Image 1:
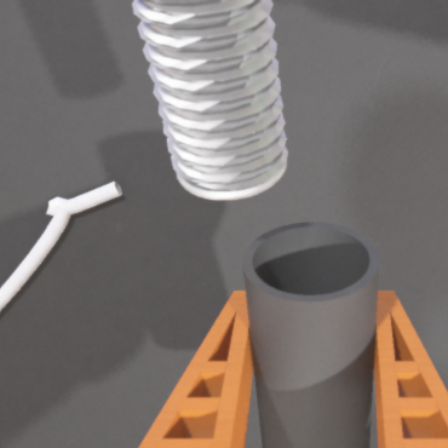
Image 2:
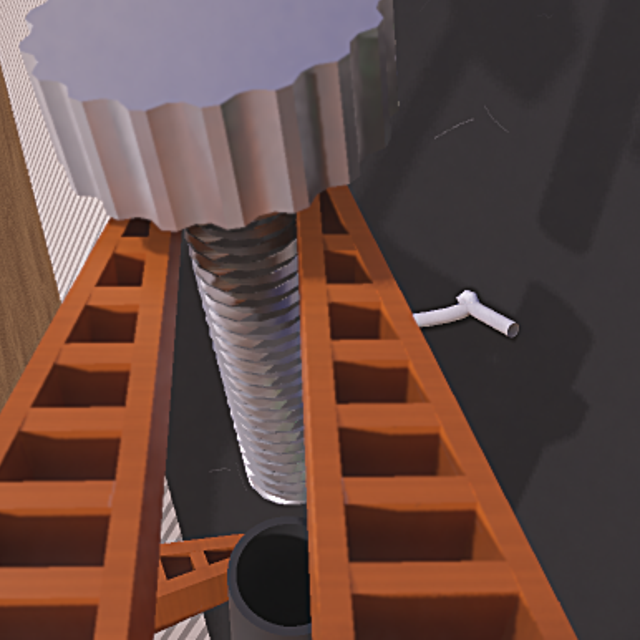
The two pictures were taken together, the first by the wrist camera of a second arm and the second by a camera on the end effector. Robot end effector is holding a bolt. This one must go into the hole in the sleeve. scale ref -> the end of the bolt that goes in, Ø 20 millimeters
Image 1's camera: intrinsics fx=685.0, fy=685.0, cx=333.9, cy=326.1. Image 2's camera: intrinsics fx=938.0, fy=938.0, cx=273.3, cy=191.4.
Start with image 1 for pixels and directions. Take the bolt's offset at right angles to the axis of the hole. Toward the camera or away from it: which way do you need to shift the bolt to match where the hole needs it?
Toward
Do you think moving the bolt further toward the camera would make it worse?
No
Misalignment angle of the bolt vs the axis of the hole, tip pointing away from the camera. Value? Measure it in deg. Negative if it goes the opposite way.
7
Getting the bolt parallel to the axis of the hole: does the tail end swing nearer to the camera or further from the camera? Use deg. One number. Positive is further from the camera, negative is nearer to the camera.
7
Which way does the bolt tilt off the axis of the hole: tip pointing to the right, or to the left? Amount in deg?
3 deg right
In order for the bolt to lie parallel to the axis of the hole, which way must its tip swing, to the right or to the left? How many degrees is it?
3 deg left
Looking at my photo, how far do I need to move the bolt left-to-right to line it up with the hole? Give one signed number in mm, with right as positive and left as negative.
+12.8 mm
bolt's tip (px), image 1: (232,168)
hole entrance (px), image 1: (311,258)
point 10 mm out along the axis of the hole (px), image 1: (309,210)
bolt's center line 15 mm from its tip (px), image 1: (218,88)
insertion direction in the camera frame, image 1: [0.00, 0.75, 0.66]
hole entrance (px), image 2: (290,572)
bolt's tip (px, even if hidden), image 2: (295,463)
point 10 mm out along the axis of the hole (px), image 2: (290,545)
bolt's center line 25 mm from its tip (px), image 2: (279,383)
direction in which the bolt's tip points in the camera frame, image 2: [0.13, 0.76, 0.64]
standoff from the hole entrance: 14.4 mm
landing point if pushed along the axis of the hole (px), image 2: (294,503)
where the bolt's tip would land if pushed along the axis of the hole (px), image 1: (240,237)
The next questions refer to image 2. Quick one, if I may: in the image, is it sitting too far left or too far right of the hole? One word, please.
right
